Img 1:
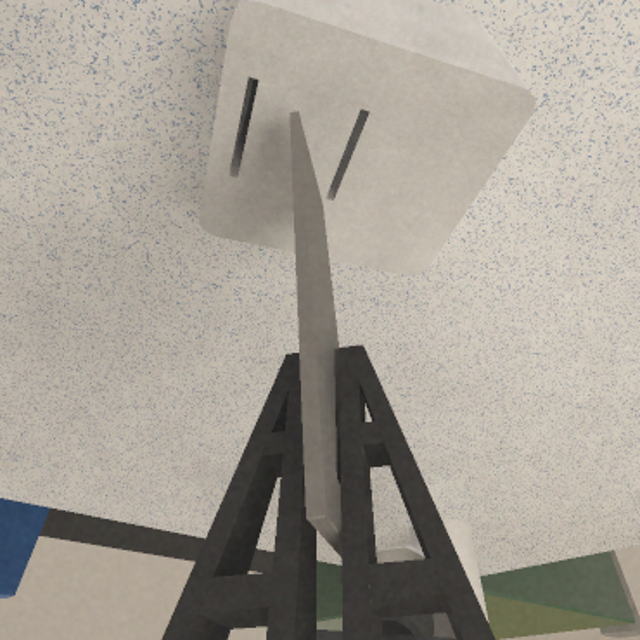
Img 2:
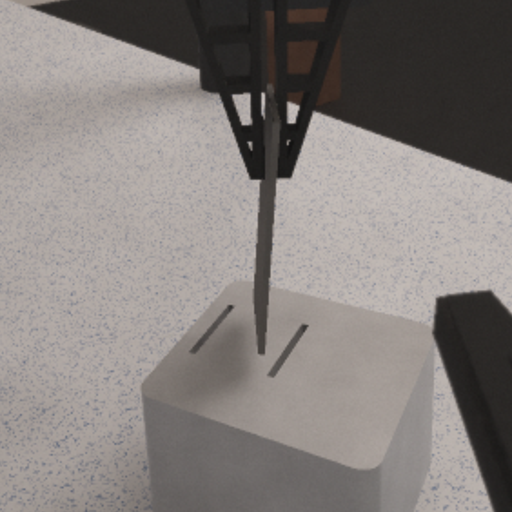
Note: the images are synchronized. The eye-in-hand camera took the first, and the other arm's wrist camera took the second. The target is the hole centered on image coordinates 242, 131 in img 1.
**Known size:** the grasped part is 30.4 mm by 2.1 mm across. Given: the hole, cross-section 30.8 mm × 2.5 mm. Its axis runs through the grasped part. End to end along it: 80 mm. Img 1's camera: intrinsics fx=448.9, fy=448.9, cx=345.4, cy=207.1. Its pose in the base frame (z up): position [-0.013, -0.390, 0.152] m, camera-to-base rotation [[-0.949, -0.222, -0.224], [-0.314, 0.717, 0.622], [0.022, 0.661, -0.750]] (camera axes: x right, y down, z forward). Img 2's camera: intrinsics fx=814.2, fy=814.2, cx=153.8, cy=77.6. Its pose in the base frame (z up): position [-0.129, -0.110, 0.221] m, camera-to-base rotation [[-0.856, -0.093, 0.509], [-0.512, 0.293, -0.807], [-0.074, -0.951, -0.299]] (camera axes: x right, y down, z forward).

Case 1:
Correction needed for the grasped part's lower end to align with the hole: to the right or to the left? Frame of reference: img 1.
Left
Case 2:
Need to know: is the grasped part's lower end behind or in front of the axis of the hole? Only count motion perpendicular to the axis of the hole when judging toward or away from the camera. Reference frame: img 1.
Behind
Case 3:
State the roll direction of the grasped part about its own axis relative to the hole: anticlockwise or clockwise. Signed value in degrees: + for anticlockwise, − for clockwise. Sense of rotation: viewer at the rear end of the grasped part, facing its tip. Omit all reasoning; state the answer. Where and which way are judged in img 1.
+27
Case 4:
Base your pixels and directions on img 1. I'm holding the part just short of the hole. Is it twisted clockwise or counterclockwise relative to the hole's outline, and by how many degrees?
Counterclockwise, 27 degrees.
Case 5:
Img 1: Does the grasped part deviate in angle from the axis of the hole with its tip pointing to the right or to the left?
Left
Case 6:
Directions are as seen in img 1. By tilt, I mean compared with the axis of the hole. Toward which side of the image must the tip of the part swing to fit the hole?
Right
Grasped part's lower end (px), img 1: (307, 162)
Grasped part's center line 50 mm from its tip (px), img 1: (322, 334)
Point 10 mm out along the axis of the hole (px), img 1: (236, 153)
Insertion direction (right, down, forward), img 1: [-0.02, -0.66, 0.75]
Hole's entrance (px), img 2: (212, 328)
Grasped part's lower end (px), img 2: (258, 325)
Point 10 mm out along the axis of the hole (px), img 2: (211, 303)
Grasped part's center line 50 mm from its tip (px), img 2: (267, 192)
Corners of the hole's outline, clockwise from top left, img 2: (228, 304), (235, 306), (195, 354), (188, 352)
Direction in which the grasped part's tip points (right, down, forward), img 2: [-0.01, 0.94, 0.34]
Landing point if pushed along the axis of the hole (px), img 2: (259, 341)
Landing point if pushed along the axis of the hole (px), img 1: (308, 148)
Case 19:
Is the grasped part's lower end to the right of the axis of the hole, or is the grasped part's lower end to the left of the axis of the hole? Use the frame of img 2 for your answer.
Right
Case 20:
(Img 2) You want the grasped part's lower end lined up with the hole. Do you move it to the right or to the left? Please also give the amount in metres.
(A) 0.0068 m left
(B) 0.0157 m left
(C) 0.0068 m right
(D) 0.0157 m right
B
